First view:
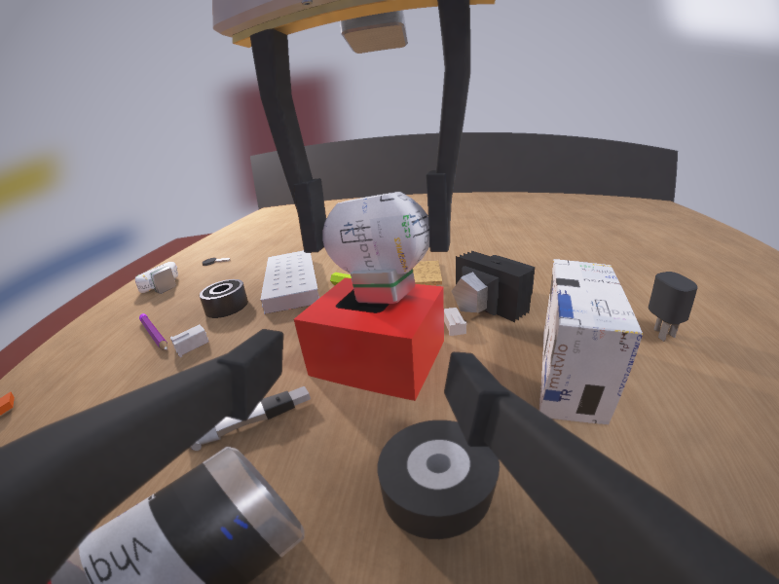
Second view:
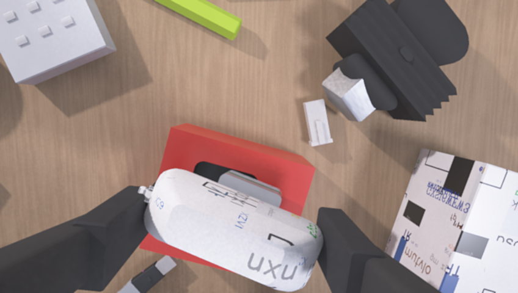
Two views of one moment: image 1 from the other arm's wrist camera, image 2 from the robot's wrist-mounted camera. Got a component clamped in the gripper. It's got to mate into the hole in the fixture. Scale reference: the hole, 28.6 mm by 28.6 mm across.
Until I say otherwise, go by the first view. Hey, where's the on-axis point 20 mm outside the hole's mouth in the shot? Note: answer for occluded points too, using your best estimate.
(363, 265)

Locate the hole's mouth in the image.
(367, 298)

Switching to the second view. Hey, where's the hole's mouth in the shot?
(219, 198)

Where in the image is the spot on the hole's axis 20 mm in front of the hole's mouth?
(215, 212)

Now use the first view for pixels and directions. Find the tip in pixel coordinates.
(386, 294)

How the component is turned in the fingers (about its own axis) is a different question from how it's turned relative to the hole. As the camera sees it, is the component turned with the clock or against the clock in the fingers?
with

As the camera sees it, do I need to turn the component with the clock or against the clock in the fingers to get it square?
against

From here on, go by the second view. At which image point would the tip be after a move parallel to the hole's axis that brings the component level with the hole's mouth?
(245, 203)

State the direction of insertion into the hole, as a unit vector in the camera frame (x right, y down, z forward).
[-0.03, -0.12, 0.99]

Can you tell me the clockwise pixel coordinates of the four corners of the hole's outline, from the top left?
(196, 158), (260, 176), (242, 237), (179, 220)

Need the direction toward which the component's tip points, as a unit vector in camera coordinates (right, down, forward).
[0.08, -0.02, 1.00]

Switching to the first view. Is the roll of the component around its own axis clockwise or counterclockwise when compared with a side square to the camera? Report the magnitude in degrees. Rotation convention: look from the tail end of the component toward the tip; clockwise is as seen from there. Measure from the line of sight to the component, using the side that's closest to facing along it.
Clockwise, 32.6°

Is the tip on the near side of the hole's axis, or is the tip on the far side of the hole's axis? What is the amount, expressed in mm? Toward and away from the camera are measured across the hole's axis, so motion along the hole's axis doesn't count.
Near side, 4.5 mm

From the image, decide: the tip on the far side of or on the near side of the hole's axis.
Near side

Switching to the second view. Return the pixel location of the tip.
(245, 206)

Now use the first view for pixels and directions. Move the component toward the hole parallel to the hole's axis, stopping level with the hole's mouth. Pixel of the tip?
(387, 300)

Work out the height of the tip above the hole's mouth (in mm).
3.6 mm

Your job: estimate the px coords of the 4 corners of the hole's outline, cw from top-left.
(332, 307), (356, 285), (400, 290), (380, 314)

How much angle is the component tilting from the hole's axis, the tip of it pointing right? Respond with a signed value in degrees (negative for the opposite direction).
5.3

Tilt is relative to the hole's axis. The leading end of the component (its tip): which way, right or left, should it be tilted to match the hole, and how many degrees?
Left, 5.3°

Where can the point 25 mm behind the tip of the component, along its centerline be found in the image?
(377, 249)

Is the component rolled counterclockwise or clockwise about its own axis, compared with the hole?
Clockwise

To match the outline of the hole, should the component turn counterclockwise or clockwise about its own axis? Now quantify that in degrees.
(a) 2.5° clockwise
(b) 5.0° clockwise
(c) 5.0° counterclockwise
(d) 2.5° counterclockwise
c

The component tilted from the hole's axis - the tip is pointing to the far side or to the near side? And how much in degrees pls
Near side, 6.6°

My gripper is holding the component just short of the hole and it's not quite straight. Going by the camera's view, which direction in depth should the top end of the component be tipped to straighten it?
Toward the camera

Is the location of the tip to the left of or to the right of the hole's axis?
Right

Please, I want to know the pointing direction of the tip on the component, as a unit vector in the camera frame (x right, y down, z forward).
[0.18, 0.93, 0.32]
